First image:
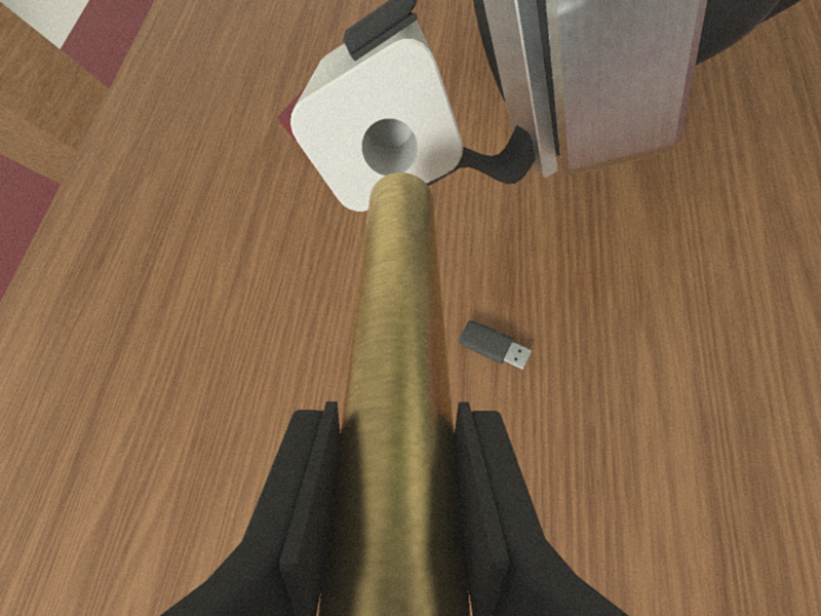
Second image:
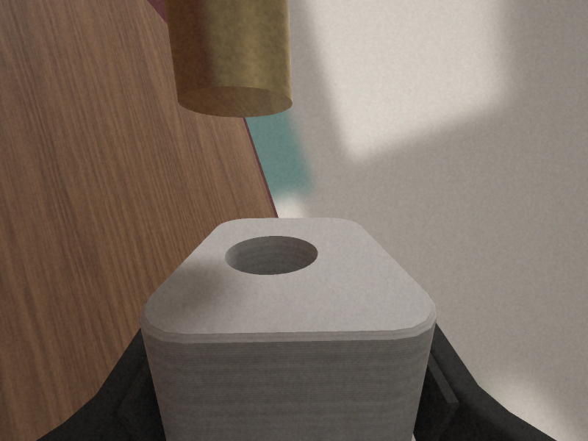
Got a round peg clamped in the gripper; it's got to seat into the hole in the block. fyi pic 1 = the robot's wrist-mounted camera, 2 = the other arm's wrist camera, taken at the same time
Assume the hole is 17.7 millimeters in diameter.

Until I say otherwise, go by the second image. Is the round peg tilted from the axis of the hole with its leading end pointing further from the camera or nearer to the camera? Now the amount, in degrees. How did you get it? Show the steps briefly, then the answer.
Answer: Leading end at (238, 105)
10 mm back along its center line: (232, 32)
If it were straight, that would be at (233, 30)
The difference has a component of 2.5 px further from the camera
At about 3.4 px/mm, that's 2.5 / 3.4 = 0.7 mm
Its tail end leans asin(0.7 / 10) = 4° that way, so its leading end points nearer to the camera
Final answer: Nearer, 4 degrees
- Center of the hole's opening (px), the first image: (389, 149)
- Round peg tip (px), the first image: (401, 202)
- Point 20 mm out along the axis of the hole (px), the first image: (390, 179)
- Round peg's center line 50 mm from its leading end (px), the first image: (398, 366)
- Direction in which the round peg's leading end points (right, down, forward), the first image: [-0.01, -0.78, 0.62]
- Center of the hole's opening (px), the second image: (272, 251)
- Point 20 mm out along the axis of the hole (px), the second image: (268, 142)
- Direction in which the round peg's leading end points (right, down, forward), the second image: [0.04, 0.98, 0.22]
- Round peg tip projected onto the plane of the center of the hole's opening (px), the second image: (247, 253)
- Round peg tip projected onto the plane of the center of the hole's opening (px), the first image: (398, 161)
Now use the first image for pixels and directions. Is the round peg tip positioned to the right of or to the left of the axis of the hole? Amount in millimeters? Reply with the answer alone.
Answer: Right, 2.5 mm
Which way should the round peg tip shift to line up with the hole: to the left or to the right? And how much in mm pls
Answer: Left, 2.5 mm
